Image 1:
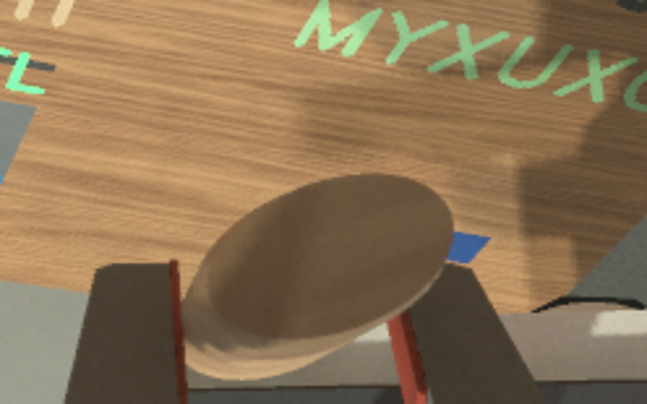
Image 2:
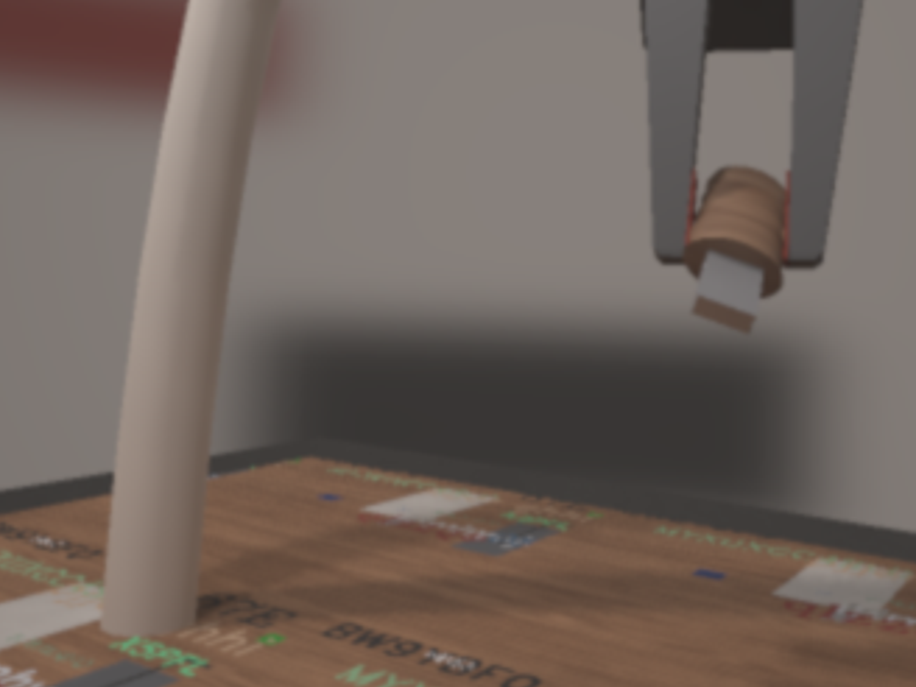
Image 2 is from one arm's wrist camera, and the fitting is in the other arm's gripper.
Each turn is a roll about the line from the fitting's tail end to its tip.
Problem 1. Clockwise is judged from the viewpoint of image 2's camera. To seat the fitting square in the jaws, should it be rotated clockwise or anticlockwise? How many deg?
20° anticlockwise
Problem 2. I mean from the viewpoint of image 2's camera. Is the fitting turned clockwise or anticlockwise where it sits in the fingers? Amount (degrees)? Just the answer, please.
20° clockwise
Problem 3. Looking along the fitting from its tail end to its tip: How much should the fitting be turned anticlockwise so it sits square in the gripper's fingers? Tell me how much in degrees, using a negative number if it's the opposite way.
-20
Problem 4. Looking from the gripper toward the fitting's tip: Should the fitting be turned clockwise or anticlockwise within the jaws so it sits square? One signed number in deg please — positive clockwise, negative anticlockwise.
+20
